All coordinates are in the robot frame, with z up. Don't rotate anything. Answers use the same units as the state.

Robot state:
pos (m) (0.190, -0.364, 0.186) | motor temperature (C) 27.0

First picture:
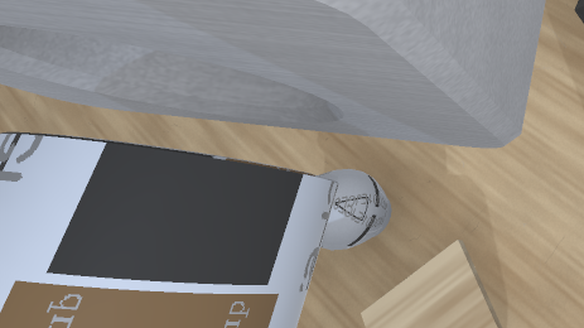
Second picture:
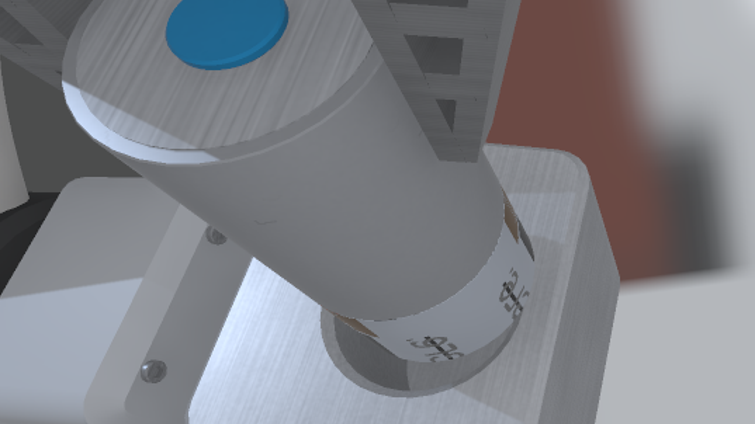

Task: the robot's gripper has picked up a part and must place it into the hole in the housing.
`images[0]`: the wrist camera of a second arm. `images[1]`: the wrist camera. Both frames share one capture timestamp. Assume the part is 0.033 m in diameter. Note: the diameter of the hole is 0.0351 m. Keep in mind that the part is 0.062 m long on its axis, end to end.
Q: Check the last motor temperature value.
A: 27.0 C
